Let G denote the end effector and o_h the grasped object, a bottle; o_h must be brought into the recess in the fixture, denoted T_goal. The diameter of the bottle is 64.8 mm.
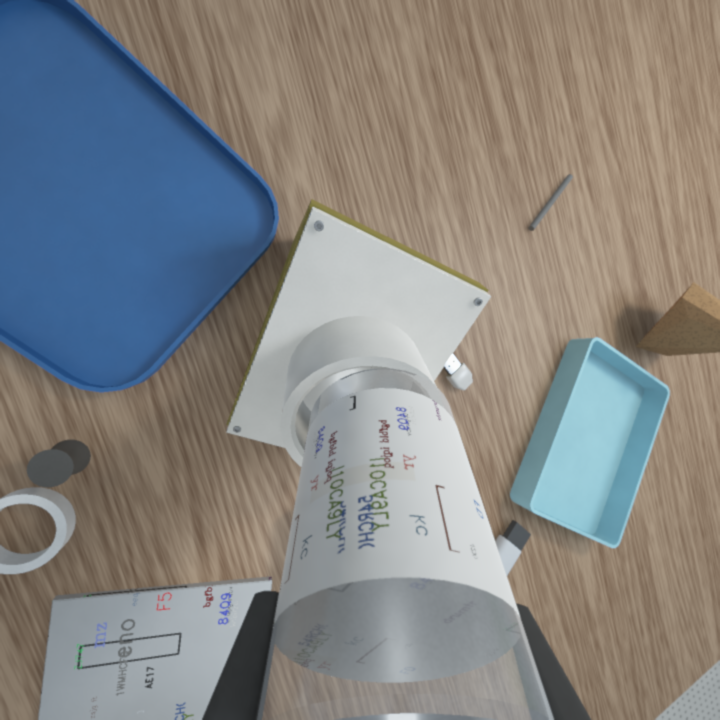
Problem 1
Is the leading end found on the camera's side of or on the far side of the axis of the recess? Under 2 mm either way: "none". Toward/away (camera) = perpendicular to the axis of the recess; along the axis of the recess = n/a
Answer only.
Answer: Camera's side
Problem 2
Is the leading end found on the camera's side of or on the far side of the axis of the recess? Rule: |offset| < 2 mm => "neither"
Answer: Camera's side
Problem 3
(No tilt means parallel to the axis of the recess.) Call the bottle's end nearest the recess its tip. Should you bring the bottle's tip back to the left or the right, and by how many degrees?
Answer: The left, 6.1°
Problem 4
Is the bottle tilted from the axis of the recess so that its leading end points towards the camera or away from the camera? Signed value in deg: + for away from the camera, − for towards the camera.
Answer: -1.1
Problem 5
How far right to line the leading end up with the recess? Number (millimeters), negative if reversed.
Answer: -8
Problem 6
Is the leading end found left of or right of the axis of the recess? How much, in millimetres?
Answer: Right, 8 mm
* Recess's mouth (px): (364, 427)
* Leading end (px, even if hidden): (380, 423)
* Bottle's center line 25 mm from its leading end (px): (383, 466)
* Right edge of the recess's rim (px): (431, 414)
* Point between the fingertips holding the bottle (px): (393, 600)
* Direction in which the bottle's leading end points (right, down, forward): [0.00, -0.54, 0.84]
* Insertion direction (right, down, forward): [-0.10, -0.50, 0.86]
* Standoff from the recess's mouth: 8 mm
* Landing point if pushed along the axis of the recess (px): (378, 412)
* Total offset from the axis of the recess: 11 mm
